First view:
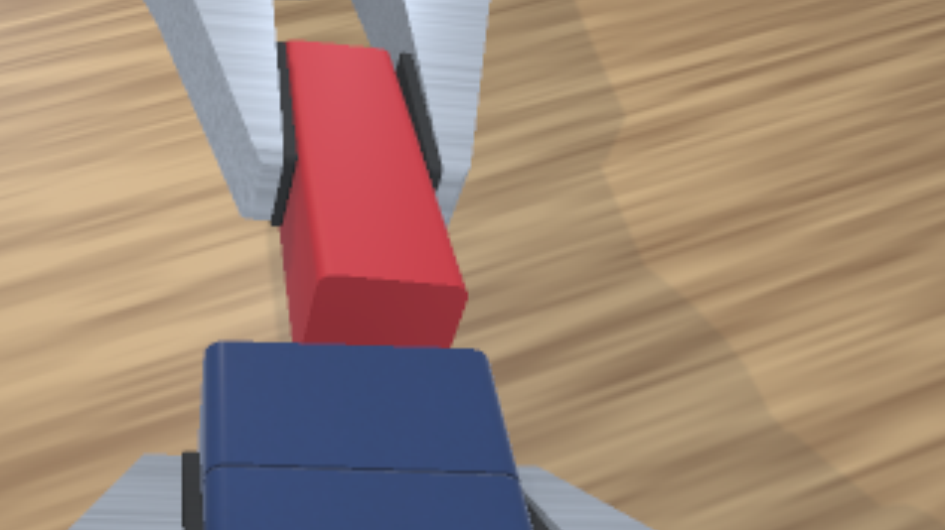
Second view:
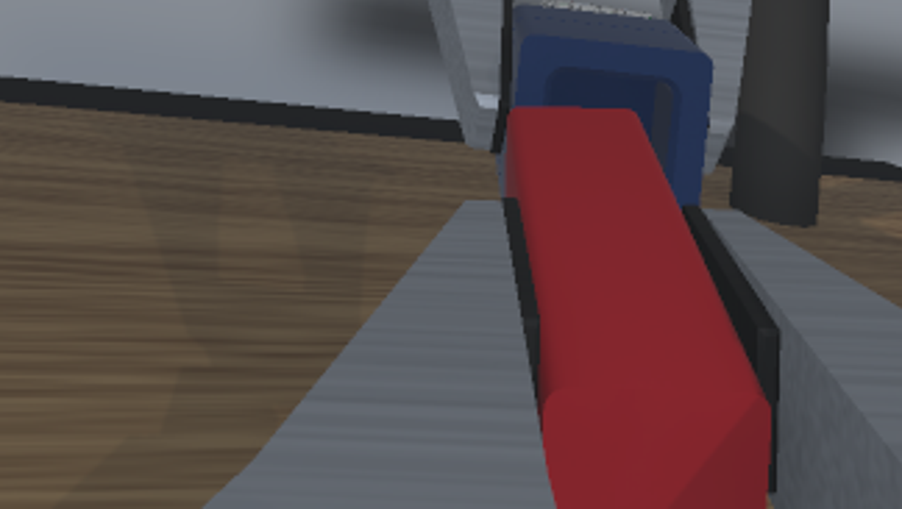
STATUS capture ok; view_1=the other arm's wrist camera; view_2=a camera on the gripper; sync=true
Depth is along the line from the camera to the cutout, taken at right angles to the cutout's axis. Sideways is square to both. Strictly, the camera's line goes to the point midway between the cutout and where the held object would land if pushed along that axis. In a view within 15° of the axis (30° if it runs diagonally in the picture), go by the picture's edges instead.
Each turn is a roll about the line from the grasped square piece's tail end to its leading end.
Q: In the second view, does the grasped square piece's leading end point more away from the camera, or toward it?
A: away

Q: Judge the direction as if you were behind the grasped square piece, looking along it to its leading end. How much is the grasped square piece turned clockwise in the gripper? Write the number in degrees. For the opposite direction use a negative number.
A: -0.8

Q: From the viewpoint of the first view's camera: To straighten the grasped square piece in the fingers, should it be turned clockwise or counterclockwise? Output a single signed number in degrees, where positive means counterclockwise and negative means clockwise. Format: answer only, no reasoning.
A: 0.8

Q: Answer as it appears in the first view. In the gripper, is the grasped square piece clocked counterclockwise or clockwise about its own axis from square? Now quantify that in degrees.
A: clockwise, 0.8 deg
